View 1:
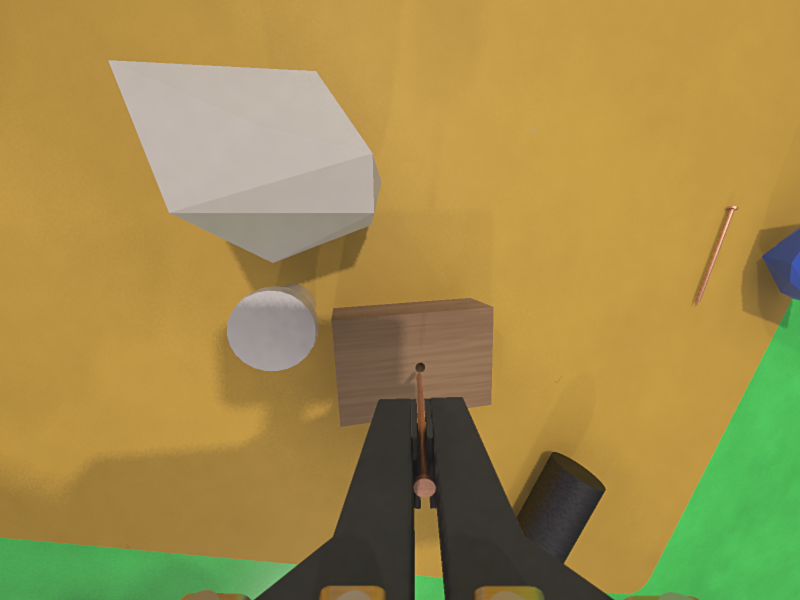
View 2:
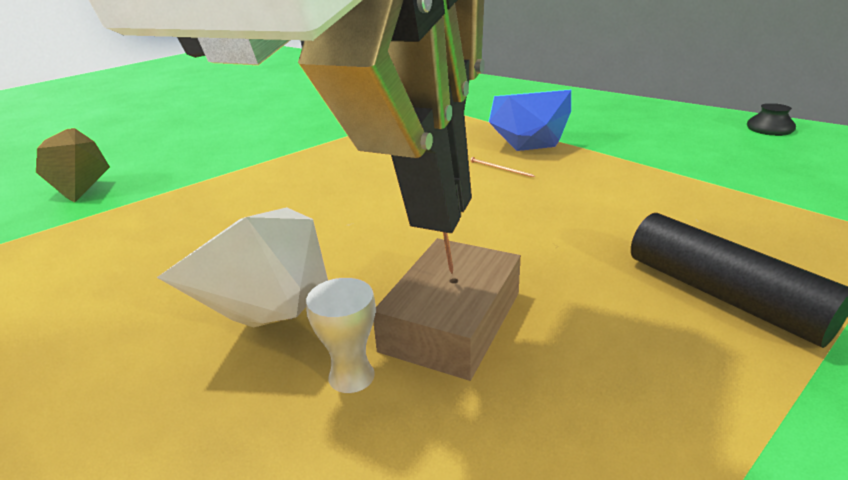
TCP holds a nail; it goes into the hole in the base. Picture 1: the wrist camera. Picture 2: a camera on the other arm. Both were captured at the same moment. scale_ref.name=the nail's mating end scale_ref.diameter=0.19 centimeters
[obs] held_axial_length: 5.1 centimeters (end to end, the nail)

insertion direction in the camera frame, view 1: [-0.19, -0.18, 0.96]

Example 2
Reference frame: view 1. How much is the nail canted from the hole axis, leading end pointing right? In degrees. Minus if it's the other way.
14

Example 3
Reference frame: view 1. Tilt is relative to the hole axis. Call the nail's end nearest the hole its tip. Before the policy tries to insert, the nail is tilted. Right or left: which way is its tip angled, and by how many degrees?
Right, 14 degrees
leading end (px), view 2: [452, 274]
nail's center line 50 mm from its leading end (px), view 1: [424, 483]

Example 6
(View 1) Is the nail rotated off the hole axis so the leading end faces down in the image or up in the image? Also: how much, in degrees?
0°
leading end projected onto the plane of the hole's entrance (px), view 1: [416, 368]
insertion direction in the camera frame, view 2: [0.04, 0.86, 0.50]
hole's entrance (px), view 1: [420, 367]
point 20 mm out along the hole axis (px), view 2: [453, 238]
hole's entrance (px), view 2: [453, 280]
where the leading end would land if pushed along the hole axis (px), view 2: [452, 282]
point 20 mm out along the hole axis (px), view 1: [437, 393]
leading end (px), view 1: [419, 372]

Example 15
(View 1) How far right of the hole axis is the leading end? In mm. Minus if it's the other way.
-1.6

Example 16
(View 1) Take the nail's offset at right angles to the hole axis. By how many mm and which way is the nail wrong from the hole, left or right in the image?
1.6 mm left

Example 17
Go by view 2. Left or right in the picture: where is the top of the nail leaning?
Left

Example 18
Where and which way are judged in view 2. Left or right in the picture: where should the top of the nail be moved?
Right

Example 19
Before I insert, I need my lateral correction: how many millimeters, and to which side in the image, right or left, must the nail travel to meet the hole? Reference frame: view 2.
0.7 mm, right

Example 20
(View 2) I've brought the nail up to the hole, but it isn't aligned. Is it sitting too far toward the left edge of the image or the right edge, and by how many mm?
The left edge, 0.7 mm
